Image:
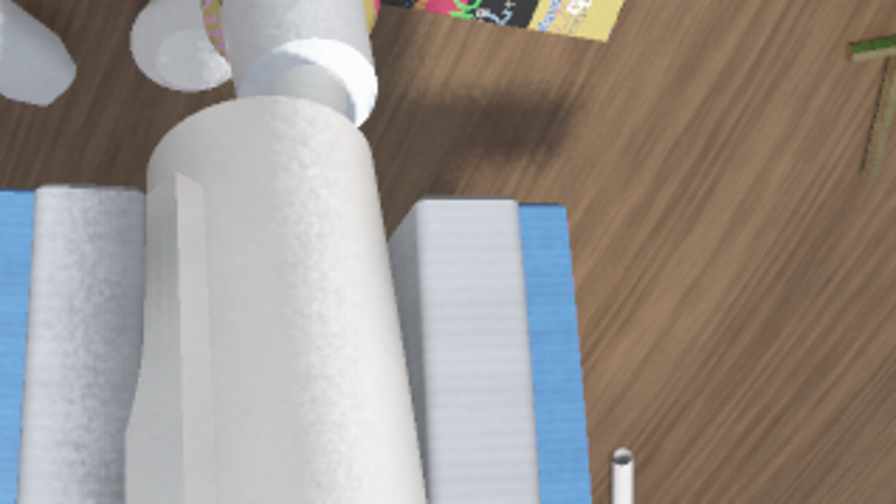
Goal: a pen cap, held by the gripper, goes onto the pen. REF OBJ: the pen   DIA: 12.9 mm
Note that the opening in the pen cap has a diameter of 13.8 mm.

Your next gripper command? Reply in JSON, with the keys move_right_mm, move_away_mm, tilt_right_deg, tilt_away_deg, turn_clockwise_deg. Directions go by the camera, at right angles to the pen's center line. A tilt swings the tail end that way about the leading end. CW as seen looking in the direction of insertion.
{"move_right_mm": 4.8, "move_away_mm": 0.4, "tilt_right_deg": 2, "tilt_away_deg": -6, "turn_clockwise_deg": 0}
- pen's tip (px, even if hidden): [319, 158]
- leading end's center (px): [259, 173]
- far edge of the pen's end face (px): [322, 176]
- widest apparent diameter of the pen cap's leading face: 226 px
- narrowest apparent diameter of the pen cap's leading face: 151 px
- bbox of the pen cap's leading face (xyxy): [147, 93, 372, 245]
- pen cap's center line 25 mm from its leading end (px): [282, 443]
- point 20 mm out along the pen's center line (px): [353, 343]
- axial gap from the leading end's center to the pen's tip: 1 mm
